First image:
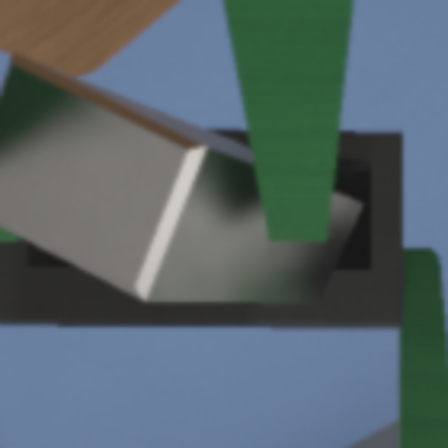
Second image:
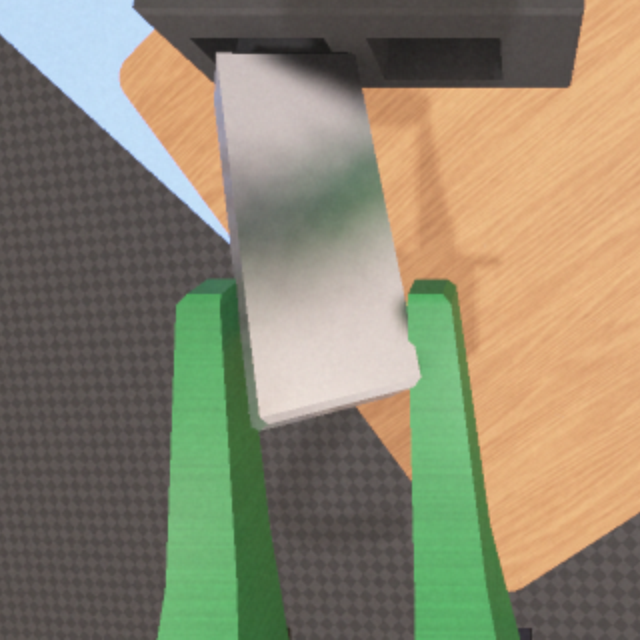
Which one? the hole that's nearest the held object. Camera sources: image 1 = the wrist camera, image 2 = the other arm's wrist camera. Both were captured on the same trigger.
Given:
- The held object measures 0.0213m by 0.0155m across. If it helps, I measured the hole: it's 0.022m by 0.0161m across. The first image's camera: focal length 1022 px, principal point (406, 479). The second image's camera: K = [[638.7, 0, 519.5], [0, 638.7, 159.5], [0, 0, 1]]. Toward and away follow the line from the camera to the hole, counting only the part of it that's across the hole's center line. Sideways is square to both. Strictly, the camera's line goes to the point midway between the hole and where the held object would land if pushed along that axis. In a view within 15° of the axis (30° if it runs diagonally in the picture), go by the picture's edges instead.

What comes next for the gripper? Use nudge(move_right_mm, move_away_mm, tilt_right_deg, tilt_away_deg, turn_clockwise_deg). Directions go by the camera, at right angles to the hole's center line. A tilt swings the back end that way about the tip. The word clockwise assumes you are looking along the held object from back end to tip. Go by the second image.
nudge(-1.6, 2.4, -13, 8, -26)

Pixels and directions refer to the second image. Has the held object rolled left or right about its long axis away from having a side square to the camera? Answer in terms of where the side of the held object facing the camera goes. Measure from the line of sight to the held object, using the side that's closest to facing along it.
Right

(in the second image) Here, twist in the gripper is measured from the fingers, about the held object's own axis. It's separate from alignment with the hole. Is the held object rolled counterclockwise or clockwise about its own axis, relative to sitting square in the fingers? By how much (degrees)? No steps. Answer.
26° clockwise
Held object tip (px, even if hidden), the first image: (279, 222)
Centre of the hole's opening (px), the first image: (296, 214)
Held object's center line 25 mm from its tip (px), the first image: (208, 206)
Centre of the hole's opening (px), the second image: (274, 60)
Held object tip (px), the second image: (283, 73)
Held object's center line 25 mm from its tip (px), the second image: (304, 209)
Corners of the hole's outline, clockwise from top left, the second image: (189, 38), (324, 38), (349, 80), (232, 80)
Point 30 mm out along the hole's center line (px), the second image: (253, 229)
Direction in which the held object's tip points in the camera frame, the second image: [-0.26, -0.91, 0.33]
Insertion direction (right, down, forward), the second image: [0.00, -0.95, 0.31]
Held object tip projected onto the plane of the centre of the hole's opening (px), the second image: (285, 56)
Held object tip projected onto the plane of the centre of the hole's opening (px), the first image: (281, 225)

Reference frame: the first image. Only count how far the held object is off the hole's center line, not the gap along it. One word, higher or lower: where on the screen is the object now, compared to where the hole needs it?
lower
